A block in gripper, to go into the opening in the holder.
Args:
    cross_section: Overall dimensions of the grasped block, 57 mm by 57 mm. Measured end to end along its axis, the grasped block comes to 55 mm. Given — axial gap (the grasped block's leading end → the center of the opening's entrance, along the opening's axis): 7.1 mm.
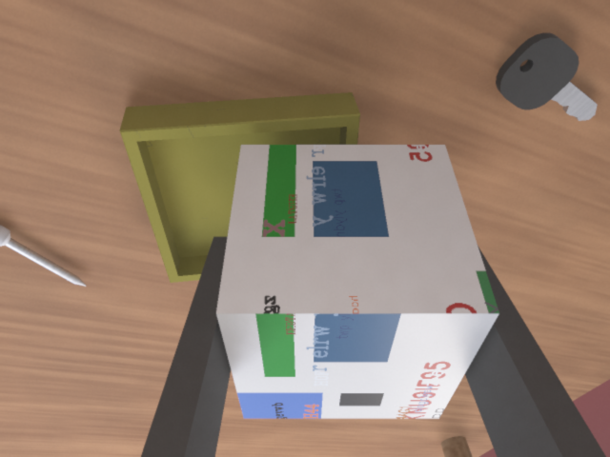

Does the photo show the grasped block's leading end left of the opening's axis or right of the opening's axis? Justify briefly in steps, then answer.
Leading end at (337, 215), opening at (252, 210)
Gap along the axis ≈ 7.1 mm
Pushed straight in, it lands at (334, 200)
Its miss has a component of 82.2 px right
Scale that way ≈ 2.99 px/mm
Offset = 82.2 / 2.99 = 27.5 mm
So: Right
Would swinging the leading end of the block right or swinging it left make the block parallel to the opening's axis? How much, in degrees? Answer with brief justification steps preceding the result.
Leading end at (337, 215)
50 mm back along its center line: (347, 357)
If it were straight, that would be at (371, 351)
The difference has a component of 24.8 px left
At about 3.97 px/mm, that's 24.8 / 3.97 = 6.2 mm
Its tail end leans asin(6.2 / 50) = 7° that way, so its leading end points right
So: Left, 7 degrees
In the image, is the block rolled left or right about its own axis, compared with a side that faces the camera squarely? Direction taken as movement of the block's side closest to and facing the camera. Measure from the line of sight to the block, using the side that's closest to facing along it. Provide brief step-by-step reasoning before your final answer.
Across its leading end, its midline runs from (249, 215) to (425, 215)
Square to the camera, that would run from (251, 220) to (426, 209)
So it's rolled about 6° right
So: Right
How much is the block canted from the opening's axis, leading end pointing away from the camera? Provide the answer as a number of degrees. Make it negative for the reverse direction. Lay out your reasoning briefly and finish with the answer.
If it were straight, the block would be seen about 45° from end-on
It's seen about 46° from end-on
Its tail end leans 46 - 45 = 1° away from the camera, so its leading end points towards the camera
So: -1
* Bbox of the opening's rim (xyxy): [136, 126, 347, 276]
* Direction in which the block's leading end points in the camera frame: [0.00, -0.74, 0.67]
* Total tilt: 7 degrees
